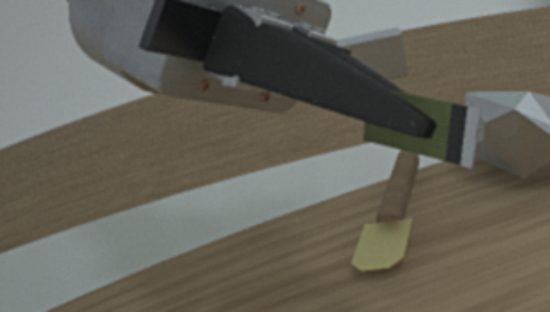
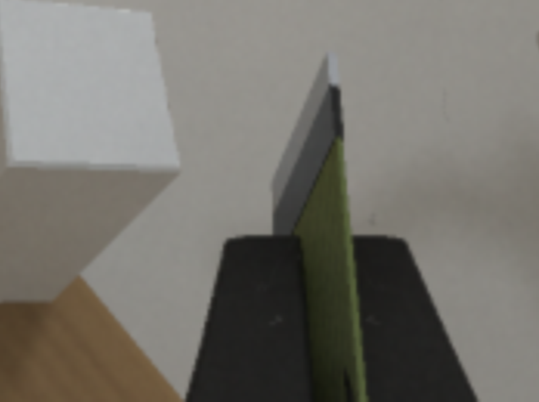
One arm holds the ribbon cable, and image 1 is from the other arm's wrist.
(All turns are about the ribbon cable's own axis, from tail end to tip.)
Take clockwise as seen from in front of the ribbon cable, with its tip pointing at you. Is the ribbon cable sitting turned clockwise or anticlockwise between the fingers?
Anticlockwise
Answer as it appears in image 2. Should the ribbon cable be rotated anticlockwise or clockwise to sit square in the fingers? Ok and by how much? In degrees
Anticlockwise, 15°
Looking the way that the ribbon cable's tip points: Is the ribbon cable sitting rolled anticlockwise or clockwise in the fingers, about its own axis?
Clockwise
